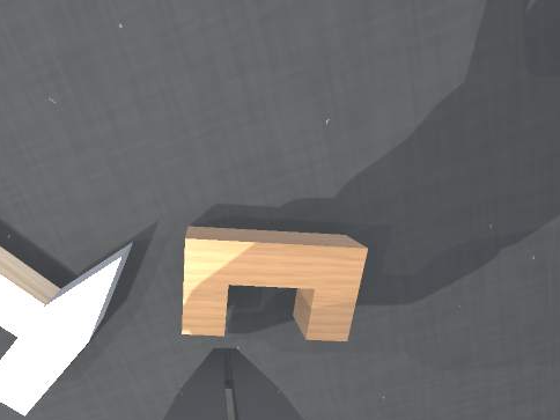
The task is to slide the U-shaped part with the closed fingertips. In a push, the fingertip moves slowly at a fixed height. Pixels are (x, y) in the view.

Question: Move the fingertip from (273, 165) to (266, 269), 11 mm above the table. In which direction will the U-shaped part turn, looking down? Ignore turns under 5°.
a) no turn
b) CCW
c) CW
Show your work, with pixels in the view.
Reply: In the view, it goes mostly down.
The center of mass is at (267, 275).
The push's line passes through the center of mass.
Pushing down, through the center of mass, slides it with almost no turn.
Answer: a
